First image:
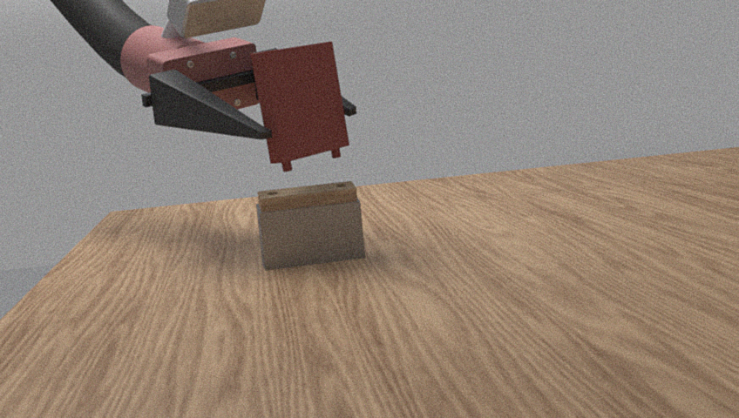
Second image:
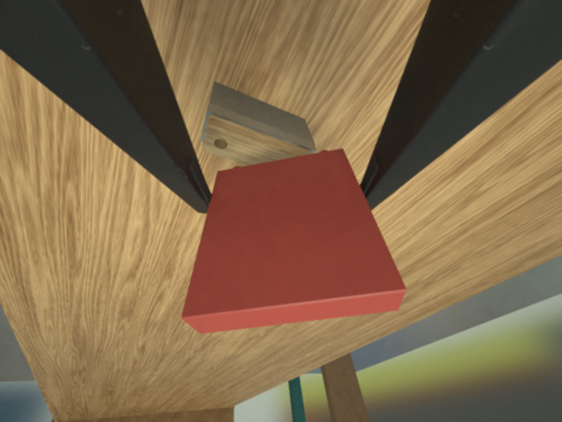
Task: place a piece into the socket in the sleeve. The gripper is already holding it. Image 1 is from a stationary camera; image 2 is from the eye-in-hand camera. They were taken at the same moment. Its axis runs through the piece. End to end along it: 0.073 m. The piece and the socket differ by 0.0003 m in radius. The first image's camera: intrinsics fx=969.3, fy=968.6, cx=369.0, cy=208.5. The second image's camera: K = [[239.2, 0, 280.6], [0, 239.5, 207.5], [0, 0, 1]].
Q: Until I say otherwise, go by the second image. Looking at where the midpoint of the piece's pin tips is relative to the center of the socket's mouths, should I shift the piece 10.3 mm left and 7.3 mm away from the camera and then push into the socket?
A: Not yet. Swing the piece's back end 10° away from the camera, pivoting on its tip. Turn it 36° clockwise, as seen from its back end. Then make that move, and push it straight in.
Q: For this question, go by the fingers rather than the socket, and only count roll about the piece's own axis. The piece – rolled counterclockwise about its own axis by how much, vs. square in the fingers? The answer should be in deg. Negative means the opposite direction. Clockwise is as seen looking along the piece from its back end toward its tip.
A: 10
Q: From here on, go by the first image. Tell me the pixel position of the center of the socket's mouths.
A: (306, 189)
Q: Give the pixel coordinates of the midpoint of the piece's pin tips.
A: (312, 164)
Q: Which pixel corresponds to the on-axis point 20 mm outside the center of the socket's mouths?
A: (304, 158)
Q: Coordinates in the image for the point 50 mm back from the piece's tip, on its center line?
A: (299, 84)
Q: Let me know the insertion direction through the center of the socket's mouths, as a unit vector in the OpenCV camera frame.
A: [0.05, 0.95, 0.31]
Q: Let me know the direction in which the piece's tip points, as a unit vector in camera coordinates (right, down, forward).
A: [0.16, 0.97, 0.16]
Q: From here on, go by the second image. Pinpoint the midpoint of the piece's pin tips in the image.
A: (280, 162)
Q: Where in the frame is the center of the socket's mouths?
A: (260, 156)
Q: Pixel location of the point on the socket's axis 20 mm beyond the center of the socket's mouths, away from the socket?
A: (259, 184)
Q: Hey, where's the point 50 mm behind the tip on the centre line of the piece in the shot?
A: (287, 245)
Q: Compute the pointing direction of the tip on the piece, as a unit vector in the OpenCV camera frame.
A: [-0.05, -0.69, 0.72]
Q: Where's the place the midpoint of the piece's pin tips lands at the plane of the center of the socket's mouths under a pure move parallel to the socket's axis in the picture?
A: (279, 145)
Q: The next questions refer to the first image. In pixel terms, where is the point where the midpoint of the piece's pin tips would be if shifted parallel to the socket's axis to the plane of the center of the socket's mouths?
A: (314, 183)
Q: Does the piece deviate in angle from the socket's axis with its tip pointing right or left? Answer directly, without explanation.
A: Right
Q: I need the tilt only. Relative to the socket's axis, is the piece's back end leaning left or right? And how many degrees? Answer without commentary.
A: Left, 6°
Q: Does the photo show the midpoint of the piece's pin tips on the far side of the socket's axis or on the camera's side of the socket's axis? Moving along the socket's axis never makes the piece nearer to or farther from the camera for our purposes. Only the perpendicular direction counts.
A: Far side
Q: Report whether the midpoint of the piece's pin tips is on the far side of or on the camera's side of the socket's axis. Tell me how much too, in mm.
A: Far side, 11.7 mm
